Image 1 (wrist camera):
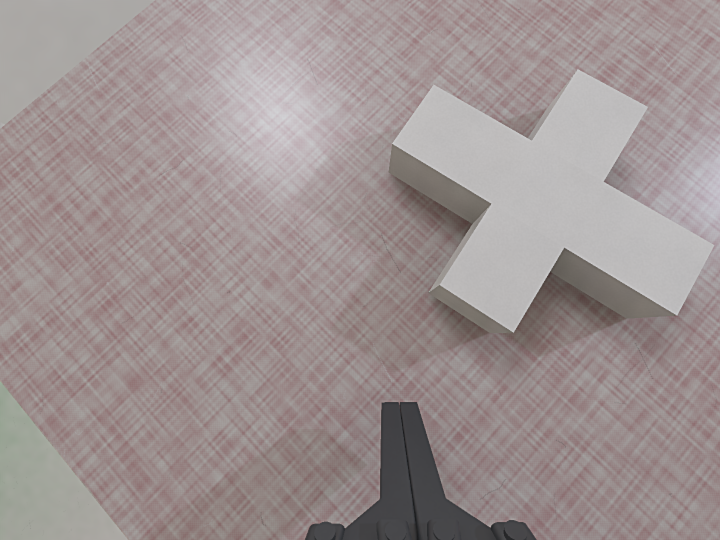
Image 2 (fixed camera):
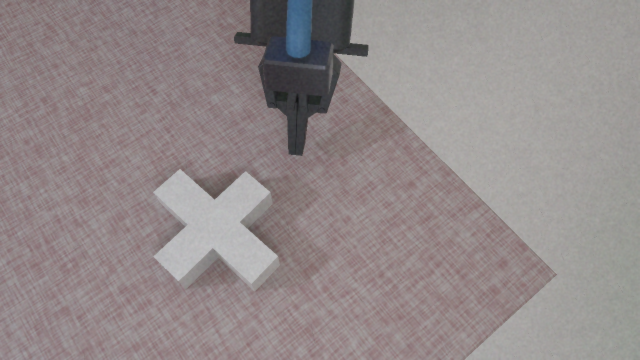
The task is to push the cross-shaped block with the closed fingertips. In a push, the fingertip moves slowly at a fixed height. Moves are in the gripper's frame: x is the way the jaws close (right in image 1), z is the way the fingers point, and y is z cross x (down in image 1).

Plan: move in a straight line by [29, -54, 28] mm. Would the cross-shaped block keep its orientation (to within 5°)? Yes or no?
No

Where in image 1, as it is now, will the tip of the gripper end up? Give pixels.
[470, 254]

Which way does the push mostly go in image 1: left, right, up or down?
up

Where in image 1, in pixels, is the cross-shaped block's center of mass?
[532, 204]
